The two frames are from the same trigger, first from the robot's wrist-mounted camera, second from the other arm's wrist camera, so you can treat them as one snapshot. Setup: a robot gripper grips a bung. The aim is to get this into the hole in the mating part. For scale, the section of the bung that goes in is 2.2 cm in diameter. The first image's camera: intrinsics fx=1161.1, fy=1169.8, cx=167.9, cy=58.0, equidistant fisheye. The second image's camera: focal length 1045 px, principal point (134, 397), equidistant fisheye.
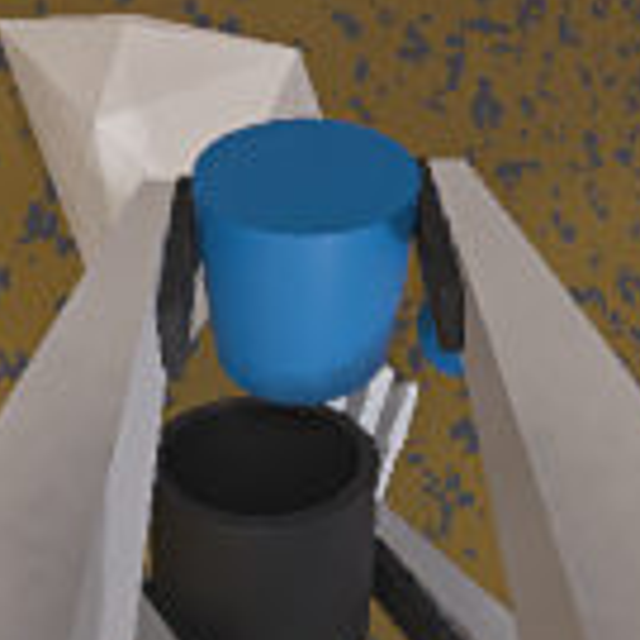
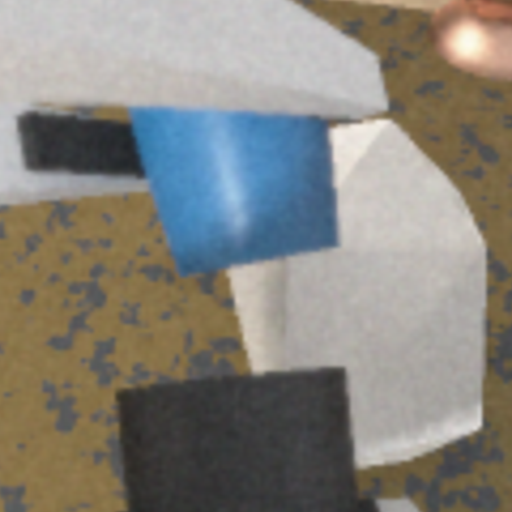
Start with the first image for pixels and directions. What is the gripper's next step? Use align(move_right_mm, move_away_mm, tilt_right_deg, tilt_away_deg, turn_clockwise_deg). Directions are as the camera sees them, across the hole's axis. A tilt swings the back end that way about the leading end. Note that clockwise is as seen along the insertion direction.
align(-4.5, -2.2, -1, 9, 0)
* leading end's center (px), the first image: (301, 347)
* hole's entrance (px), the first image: (262, 456)
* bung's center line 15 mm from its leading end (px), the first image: (304, 235)
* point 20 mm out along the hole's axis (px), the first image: (261, 303)
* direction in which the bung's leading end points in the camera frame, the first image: [0.04, 0.91, 0.42]
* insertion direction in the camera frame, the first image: [0.04, 0.96, 0.27]
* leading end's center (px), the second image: (259, 262)
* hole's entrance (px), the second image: (230, 379)
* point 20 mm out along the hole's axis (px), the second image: (212, 211)
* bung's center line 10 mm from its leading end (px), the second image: (242, 178)
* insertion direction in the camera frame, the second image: [0.10, 0.99, -0.02]
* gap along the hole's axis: 13.3 mm
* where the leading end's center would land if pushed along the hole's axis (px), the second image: (272, 375)
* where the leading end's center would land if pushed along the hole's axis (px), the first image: (300, 445)
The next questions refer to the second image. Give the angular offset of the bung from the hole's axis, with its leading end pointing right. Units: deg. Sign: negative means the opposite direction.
+5
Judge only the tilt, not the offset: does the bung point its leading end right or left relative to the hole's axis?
right
